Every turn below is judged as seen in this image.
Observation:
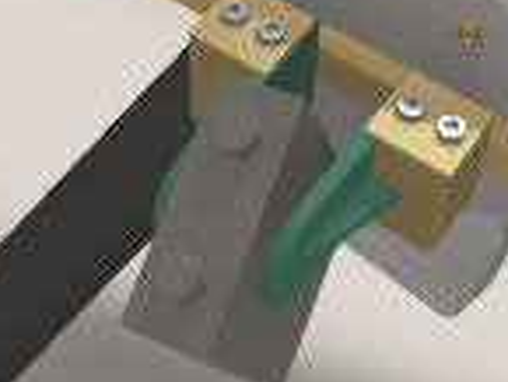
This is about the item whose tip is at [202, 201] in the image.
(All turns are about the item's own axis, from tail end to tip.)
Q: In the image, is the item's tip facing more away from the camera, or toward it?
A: Toward

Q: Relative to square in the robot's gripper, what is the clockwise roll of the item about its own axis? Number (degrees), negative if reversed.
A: -12

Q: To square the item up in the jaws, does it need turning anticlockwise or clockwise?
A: Clockwise
